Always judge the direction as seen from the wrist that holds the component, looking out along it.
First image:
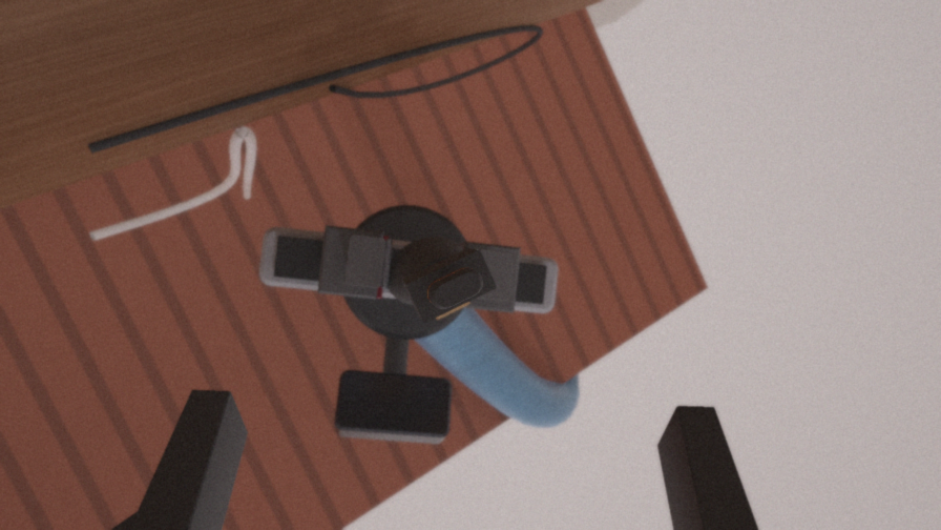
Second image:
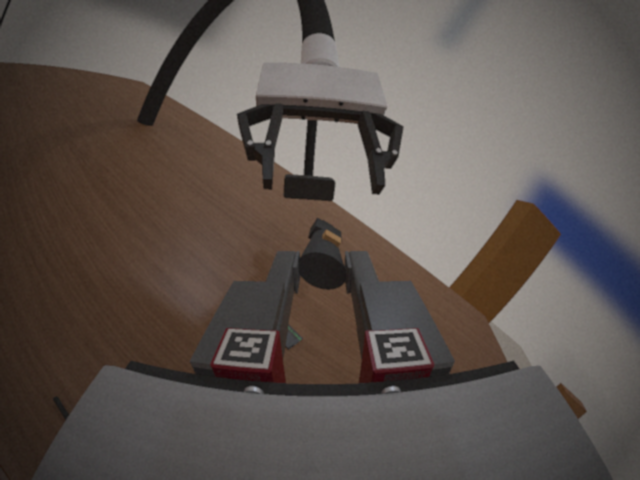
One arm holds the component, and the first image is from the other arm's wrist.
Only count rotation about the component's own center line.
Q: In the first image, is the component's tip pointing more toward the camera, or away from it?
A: toward
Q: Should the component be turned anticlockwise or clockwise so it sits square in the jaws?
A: anticlockwise
